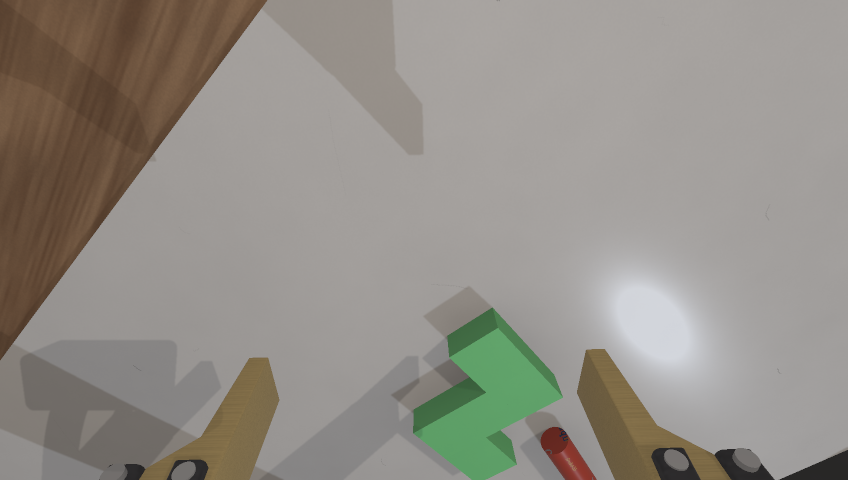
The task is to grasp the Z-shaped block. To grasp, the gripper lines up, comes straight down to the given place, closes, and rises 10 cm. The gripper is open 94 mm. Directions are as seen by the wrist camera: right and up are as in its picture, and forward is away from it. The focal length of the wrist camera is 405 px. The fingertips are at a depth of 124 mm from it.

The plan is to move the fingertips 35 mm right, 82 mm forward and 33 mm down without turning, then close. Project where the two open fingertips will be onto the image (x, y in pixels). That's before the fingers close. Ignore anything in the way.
[401, 389] and [586, 384]

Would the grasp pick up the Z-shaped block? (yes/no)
yes
